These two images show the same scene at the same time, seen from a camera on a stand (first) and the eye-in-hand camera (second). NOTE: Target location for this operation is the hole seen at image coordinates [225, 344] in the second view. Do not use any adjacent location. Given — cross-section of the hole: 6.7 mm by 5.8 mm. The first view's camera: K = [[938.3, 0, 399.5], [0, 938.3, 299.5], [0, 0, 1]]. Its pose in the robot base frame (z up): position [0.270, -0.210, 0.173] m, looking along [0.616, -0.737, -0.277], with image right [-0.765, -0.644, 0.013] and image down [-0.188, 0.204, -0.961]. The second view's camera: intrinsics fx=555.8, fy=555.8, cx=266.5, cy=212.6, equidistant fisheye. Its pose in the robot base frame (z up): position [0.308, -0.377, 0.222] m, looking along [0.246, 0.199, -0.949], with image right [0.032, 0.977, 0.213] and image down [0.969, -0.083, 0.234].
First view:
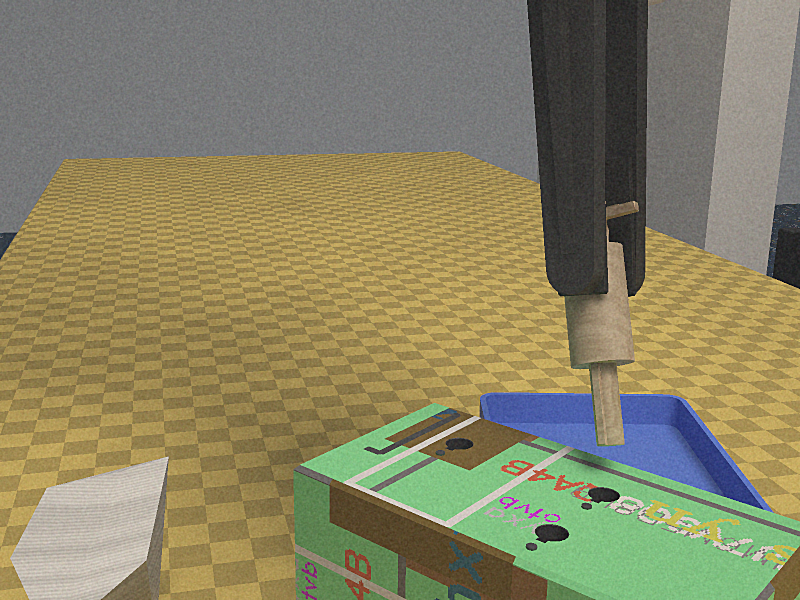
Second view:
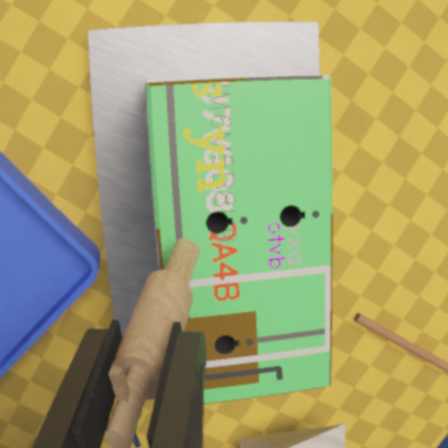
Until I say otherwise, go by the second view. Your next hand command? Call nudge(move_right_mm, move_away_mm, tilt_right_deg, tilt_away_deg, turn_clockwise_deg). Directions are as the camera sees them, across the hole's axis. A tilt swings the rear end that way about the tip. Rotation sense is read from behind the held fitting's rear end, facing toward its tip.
nudge(2.6, 32.1, 23, -18, 1)
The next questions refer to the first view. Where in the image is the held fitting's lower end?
[610, 445]
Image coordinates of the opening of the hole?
[459, 443]
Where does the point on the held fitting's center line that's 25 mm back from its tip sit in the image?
[598, 323]
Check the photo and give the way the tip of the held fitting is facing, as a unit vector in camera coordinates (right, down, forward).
[0.05, 0.98, -0.21]
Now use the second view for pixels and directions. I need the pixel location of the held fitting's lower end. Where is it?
[185, 246]
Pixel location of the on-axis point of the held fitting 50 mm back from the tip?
[125, 418]
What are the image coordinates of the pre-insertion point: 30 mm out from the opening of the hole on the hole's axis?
[244, 403]
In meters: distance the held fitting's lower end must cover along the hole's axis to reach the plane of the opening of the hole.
0.006 m
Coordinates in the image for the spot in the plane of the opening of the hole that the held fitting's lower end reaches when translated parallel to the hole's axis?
[183, 239]
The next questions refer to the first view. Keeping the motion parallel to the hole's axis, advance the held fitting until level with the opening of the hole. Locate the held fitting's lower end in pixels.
[608, 473]
